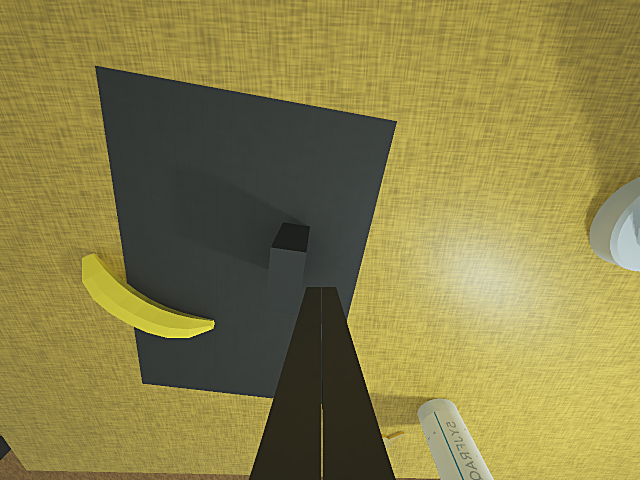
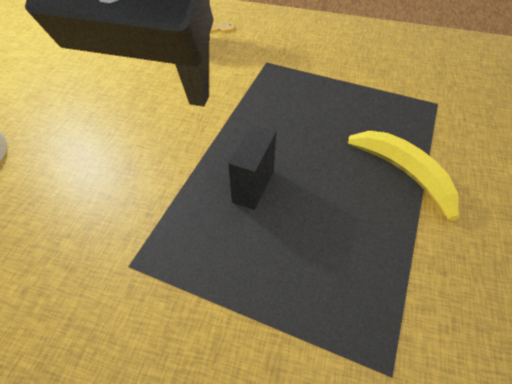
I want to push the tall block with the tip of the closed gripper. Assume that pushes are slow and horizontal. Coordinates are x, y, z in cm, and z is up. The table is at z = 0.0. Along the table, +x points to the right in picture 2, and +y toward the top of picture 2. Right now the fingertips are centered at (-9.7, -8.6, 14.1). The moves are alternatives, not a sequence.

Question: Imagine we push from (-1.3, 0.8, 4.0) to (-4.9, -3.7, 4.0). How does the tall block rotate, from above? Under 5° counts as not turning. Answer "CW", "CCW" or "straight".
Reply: straight

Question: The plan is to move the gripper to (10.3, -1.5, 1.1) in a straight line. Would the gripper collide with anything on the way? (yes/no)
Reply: yes
